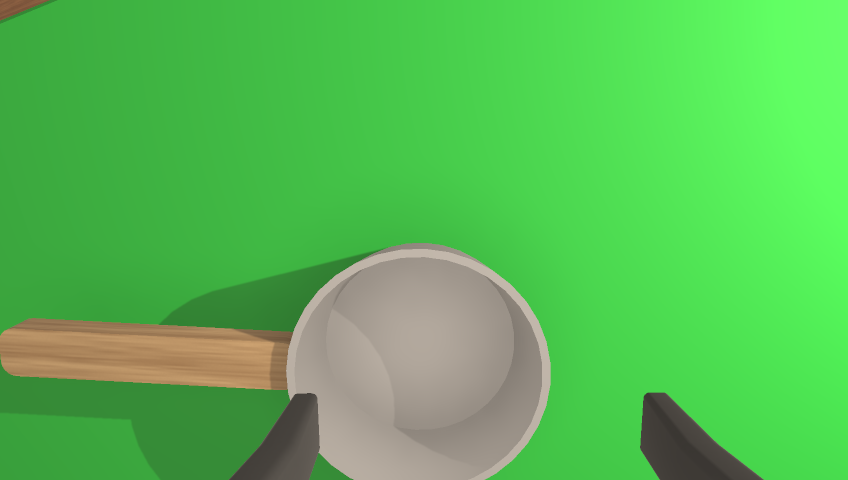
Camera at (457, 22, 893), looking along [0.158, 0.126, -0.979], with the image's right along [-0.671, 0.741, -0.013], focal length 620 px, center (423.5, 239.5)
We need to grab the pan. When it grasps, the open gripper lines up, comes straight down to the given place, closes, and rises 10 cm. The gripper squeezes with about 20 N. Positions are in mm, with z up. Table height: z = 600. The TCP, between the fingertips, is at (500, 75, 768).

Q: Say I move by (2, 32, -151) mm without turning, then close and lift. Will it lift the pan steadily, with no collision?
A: No.

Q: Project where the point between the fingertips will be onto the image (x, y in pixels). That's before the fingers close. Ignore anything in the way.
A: (501, 310)

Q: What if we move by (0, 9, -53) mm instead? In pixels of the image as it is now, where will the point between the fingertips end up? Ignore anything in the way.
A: (487, 355)

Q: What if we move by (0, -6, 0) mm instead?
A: (459, 406)
